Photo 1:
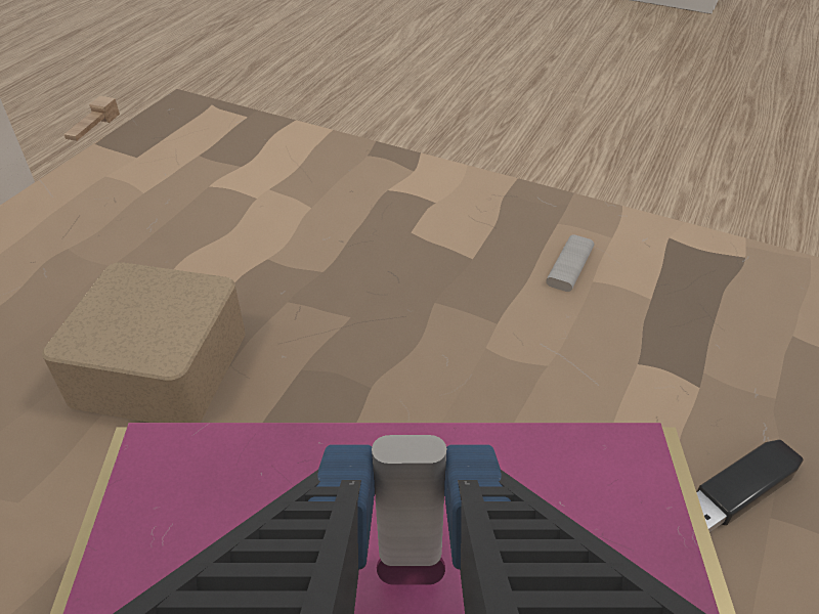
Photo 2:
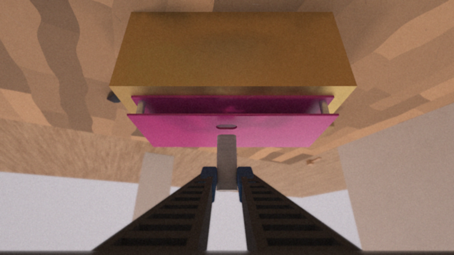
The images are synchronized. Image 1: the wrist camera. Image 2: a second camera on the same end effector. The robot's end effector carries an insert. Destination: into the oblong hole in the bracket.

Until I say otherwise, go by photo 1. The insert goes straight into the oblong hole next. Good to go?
Yes. It's lined up and straight, so slide it straight in.
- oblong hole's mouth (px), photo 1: (411, 567)
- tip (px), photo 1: (410, 552)
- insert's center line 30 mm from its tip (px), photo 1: (409, 467)
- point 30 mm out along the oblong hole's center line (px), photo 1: (411, 488)
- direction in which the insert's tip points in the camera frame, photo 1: [0.01, 0.73, 0.69]
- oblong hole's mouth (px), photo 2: (226, 127)
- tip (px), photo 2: (226, 136)
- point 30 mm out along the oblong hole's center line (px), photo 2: (226, 170)
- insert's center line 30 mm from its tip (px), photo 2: (227, 181)
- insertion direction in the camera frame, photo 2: [0.00, -0.89, 0.45]
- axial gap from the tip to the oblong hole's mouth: 7.0 mm
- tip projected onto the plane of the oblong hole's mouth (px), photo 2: (226, 126)
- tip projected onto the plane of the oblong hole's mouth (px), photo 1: (410, 569)
